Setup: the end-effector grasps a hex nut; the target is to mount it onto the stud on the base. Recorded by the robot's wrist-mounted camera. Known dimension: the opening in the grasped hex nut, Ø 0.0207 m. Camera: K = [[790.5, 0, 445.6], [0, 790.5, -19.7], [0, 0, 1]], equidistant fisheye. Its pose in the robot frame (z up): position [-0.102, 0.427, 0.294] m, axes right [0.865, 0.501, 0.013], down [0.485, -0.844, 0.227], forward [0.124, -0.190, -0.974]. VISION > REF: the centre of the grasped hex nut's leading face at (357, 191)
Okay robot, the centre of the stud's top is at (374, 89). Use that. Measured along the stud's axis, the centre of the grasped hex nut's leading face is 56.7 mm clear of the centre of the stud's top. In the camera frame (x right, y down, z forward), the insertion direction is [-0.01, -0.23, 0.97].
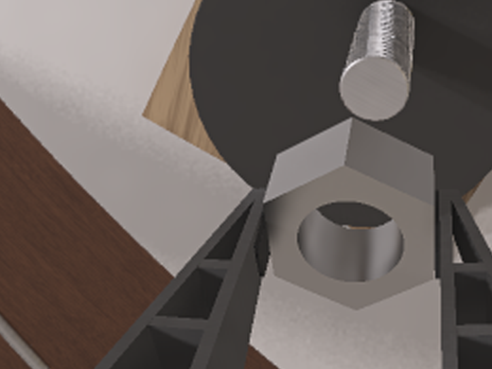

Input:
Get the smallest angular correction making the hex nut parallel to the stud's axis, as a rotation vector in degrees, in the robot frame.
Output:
[-7, -4, 0]

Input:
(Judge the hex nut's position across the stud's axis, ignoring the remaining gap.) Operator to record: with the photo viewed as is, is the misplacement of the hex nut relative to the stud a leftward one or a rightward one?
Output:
Rightward

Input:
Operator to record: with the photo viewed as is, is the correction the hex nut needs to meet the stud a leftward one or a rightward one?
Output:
Leftward

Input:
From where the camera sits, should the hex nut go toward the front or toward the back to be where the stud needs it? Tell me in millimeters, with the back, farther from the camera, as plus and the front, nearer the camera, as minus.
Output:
-1 mm

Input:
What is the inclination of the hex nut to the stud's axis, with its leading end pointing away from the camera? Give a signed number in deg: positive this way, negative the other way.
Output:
-8

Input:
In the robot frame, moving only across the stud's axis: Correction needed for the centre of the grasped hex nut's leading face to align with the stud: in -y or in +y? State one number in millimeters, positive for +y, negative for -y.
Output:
1

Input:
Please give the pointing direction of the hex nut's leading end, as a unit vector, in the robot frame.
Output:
[-0.07, 0.12, -0.99]

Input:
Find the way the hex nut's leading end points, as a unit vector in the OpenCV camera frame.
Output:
[-0.02, -0.36, 0.93]

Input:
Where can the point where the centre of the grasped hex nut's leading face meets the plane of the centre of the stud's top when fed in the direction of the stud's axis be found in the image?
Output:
(376, 93)
